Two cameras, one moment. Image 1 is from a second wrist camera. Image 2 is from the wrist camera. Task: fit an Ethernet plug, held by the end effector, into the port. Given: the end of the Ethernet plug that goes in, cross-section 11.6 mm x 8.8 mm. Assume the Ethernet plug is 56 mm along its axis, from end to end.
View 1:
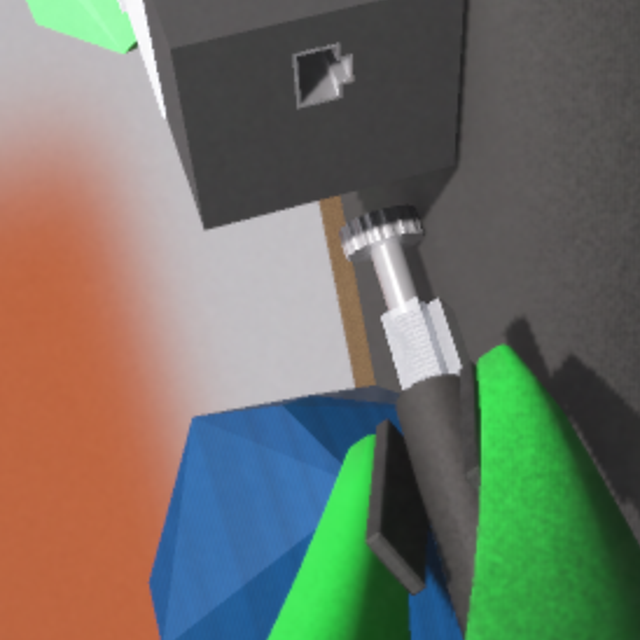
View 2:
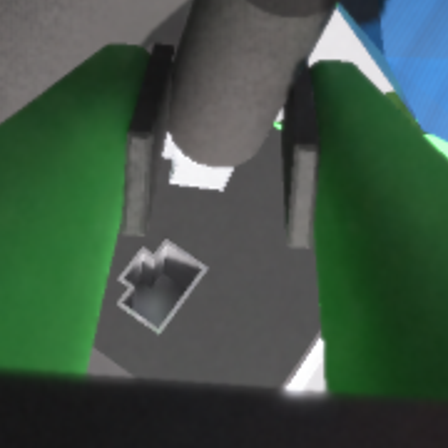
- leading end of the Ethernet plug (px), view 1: [416, 319]
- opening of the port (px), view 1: [318, 76]
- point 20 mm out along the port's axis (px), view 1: [353, 160]
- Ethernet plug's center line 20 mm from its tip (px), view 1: [450, 428]
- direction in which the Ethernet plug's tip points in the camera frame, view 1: [-0.26, -0.81, 0.52]
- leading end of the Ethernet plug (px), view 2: [199, 144]
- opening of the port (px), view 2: [162, 285]
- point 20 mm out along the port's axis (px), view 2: [169, 244]
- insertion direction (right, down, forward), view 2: [-0.10, 0.44, 0.89]
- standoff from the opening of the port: 51 mm
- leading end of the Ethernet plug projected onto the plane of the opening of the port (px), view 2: [175, 268]
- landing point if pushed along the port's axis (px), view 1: [318, 90]
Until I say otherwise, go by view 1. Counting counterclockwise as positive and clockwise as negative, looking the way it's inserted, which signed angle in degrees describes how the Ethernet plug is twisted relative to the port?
31°
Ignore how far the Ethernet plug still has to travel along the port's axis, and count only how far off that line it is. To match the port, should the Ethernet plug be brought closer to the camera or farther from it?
Closer
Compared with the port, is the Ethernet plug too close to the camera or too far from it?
Too far
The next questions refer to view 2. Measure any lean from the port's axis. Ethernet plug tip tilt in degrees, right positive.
-5
